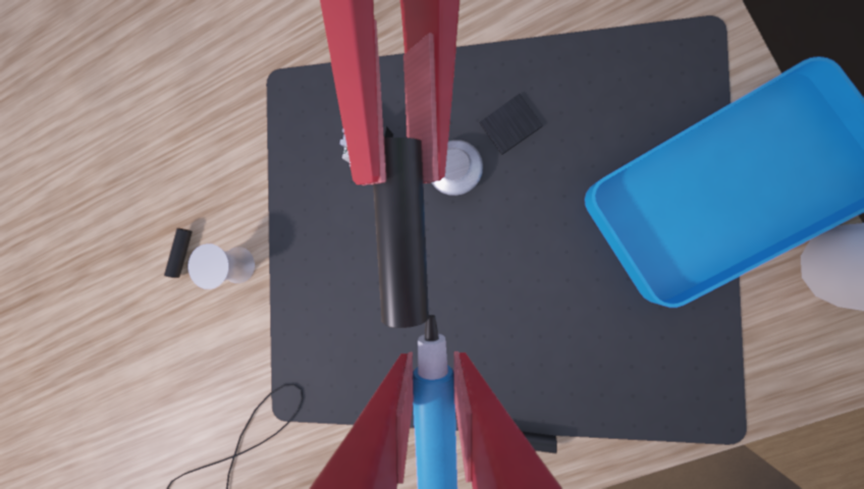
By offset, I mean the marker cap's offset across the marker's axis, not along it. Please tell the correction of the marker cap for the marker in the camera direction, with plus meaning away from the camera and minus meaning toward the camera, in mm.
+1.9 mm

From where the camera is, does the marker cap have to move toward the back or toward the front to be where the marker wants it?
back

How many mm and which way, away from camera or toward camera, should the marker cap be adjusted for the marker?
1.9 mm away from the camera.

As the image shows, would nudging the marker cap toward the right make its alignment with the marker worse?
No

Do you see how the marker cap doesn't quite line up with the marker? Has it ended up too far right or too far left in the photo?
It's ended up too far left.

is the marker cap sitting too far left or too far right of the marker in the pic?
too far left
